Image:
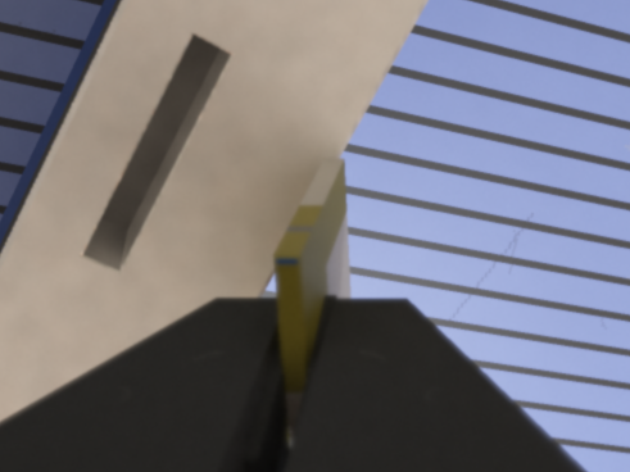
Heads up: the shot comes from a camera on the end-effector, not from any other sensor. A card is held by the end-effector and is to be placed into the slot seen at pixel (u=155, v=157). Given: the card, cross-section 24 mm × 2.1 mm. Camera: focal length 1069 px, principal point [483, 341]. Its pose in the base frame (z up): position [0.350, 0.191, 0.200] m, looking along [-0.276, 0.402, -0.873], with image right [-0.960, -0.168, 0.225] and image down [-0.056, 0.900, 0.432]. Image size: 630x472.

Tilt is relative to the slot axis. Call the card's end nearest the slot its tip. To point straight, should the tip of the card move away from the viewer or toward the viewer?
toward

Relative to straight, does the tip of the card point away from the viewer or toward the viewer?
away

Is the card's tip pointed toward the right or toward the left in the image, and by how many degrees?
Toward the right, 12°

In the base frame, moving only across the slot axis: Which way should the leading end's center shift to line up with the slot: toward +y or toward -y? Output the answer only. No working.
-y

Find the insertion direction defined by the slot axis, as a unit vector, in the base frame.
[0.00, 0.00, -1.00]

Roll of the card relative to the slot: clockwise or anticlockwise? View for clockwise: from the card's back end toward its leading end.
anticlockwise

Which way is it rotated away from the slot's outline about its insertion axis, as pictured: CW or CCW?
CCW

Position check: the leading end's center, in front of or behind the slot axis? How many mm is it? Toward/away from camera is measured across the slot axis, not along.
behind, 13.2 mm

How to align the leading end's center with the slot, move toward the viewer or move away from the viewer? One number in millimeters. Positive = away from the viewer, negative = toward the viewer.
-13.2

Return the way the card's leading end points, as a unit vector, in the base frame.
[-0.22, 0.02, -0.98]

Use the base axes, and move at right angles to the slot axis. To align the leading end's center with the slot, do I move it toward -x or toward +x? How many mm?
+x, 19.9 mm

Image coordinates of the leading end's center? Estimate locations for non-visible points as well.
[340, 265]

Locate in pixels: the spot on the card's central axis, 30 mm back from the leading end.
[300, 384]

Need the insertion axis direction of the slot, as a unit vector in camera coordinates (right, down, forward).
[-0.23, -0.43, 0.87]

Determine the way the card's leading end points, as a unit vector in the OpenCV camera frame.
[-0.01, -0.40, 0.92]

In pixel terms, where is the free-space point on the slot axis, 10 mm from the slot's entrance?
[150, 187]

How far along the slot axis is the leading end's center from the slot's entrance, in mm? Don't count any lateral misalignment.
0.9 mm

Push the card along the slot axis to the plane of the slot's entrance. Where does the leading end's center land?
[339, 262]
